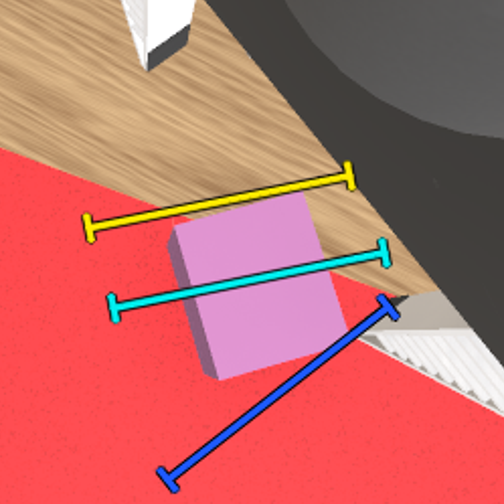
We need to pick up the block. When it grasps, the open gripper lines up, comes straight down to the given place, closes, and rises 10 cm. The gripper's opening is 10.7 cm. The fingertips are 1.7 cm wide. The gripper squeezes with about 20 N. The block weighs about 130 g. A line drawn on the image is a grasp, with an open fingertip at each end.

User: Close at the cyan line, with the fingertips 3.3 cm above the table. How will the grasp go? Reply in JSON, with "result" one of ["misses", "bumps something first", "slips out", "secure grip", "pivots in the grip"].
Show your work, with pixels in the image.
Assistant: Open fingertips: (113, 308) and (384, 252)
Way in: clear.
The fingers overlap it by 2.2 cm from their tips.
Width at the pads: 4.9 cm
Once gripped, the pads press on it head-on.
Weight: about 130 g
Center of mass: (249, 289), 0.3 cm horizontally from the middle of where it's gripped
The pads can hold that.
Answer: {"result": "secure grip"}
